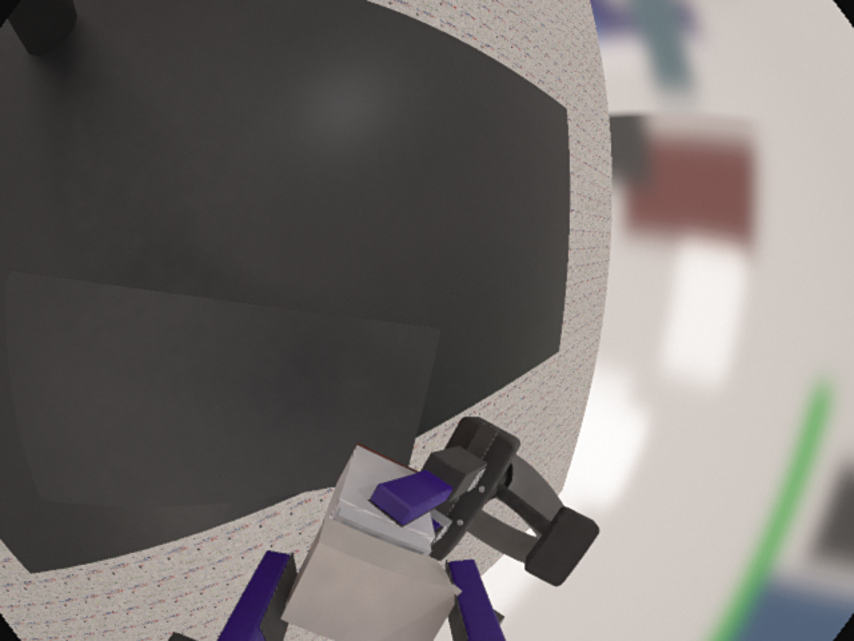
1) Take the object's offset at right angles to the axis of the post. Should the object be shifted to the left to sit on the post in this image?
No
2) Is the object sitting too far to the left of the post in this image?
Yes
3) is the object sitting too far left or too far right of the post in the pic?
too far left
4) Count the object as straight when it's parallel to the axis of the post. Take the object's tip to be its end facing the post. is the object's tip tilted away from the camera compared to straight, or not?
yes
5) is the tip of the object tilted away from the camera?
yes
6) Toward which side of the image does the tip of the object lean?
Left
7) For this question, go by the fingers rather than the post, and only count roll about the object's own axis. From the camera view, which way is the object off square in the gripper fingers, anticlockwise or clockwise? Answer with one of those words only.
clockwise
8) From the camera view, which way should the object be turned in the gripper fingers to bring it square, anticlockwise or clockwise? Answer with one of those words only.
anticlockwise
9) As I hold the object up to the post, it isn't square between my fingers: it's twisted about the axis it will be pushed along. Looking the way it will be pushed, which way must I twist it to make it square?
Counterclockwise
